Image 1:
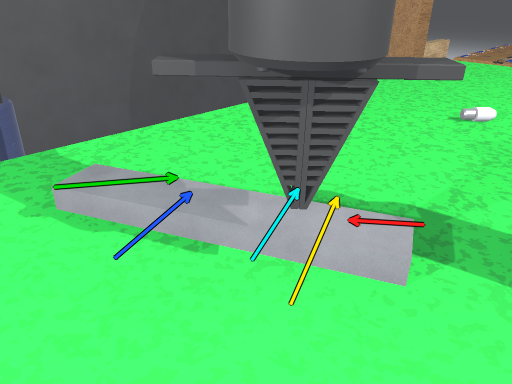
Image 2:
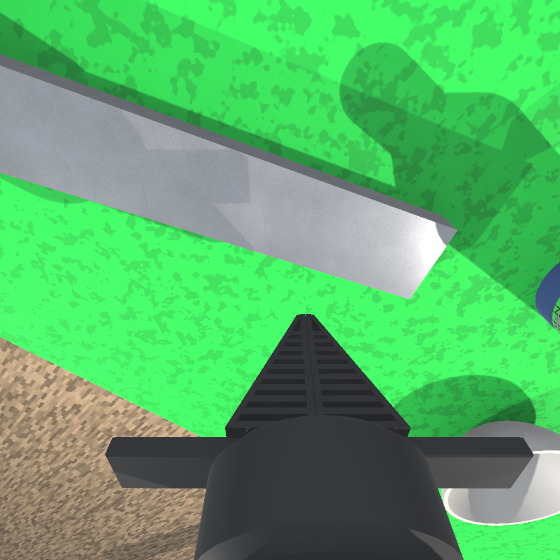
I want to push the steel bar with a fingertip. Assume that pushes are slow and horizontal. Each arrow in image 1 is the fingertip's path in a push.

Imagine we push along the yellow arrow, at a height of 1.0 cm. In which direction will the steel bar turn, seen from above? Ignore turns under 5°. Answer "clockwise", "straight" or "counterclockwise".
counterclockwise
